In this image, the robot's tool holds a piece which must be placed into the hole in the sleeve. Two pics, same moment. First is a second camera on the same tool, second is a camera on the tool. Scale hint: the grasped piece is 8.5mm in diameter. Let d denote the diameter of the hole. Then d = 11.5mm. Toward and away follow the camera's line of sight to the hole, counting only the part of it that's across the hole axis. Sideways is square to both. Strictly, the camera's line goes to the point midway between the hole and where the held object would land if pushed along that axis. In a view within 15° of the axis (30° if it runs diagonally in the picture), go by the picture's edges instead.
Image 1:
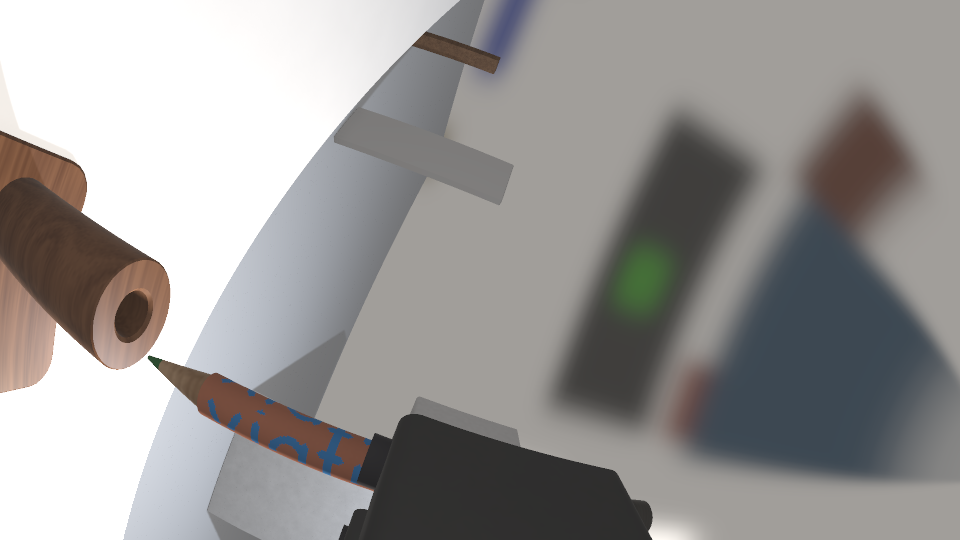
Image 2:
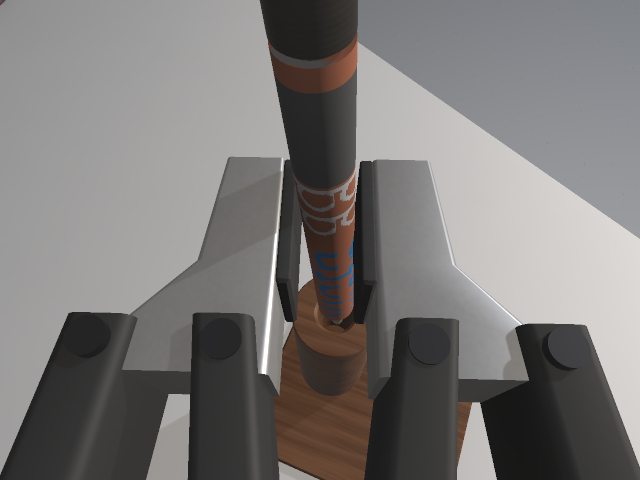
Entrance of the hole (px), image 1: (134, 316)
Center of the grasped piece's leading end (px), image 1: (148, 357)
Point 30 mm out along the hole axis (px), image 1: (233, 377)
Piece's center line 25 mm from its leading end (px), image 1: (246, 412)
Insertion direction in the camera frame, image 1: [-0.93, -0.37, -0.09]
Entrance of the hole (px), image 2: (335, 312)
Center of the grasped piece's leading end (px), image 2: (337, 323)
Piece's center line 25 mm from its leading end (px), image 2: (334, 291)
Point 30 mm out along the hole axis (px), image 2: (339, 273)
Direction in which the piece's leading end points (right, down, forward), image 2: [0.06, 0.46, 0.89]
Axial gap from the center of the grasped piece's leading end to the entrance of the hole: 13 mm
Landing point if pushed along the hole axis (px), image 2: (336, 336)
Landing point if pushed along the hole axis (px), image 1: (111, 329)
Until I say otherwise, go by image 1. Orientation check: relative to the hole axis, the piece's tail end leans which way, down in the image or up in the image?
Up
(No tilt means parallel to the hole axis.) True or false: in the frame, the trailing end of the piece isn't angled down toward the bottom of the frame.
True
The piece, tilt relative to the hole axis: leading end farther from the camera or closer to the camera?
Farther
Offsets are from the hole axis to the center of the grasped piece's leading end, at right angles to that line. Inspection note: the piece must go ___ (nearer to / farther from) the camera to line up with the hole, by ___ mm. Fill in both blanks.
Farther from, 5 mm
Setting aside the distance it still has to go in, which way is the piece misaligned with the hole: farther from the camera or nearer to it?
Nearer
